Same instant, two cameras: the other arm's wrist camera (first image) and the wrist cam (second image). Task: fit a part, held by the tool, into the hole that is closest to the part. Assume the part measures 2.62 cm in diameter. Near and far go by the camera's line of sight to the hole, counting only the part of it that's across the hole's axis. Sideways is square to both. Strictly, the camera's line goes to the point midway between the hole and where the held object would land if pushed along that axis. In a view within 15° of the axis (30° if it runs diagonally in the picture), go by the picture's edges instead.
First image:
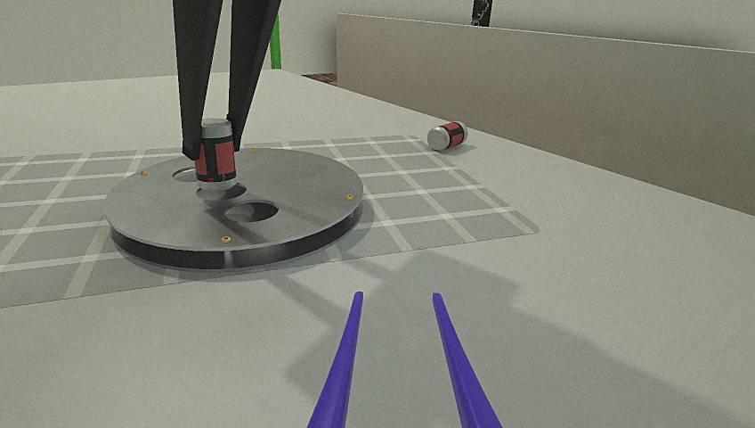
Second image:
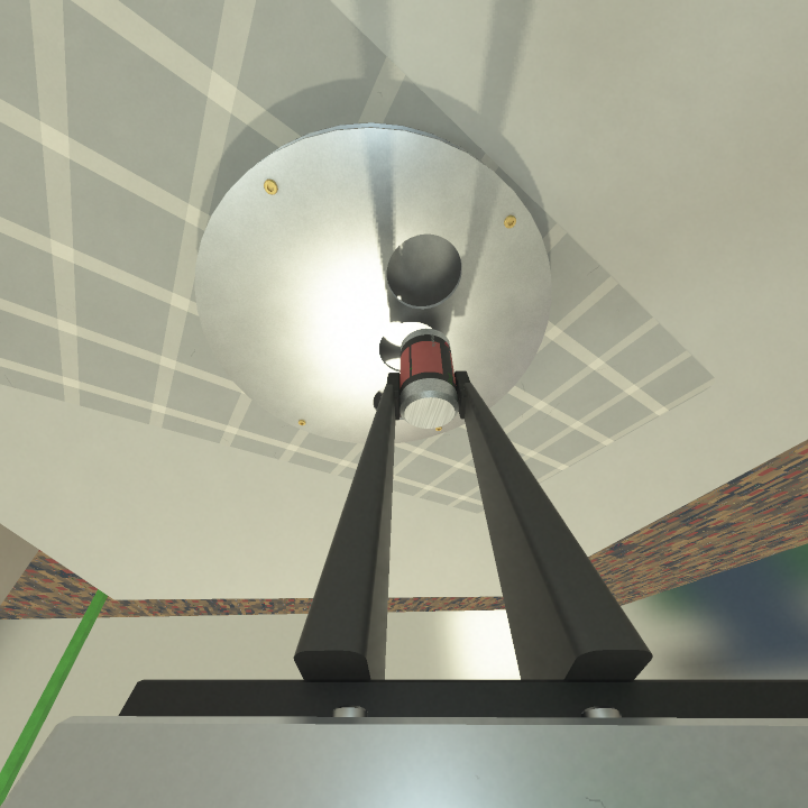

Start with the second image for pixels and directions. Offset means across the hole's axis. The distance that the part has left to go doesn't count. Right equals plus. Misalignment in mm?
8.3 mm
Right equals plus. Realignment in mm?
-8.3 mm
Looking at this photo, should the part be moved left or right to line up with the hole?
It should be moved left.
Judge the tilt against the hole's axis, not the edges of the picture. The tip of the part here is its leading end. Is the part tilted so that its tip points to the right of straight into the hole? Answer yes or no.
yes
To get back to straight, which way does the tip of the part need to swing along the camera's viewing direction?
Away from the camera
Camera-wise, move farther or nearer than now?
Farther
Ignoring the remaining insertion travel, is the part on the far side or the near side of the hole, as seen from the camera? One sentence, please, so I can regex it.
It is on the near side.
